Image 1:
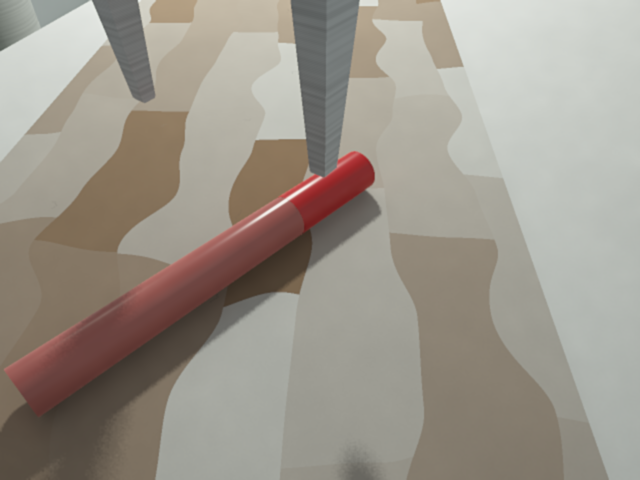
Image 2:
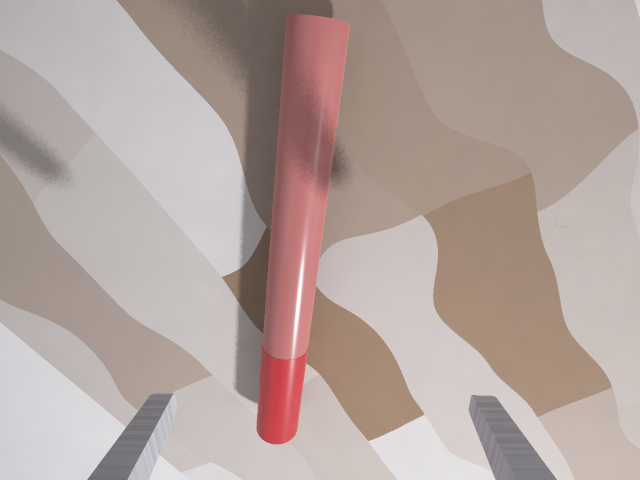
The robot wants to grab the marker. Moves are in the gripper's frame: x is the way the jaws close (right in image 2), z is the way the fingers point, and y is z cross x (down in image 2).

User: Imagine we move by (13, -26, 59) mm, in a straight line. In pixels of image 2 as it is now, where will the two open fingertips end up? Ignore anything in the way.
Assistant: (258, 219) and (459, 220)

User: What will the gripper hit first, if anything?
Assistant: The table
